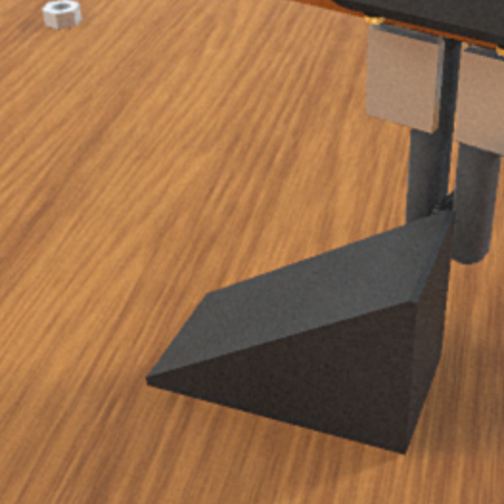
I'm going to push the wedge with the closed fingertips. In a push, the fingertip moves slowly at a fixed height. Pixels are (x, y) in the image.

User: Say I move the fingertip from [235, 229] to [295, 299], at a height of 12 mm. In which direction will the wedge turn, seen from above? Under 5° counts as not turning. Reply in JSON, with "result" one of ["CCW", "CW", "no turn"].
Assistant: {"result": "CCW"}
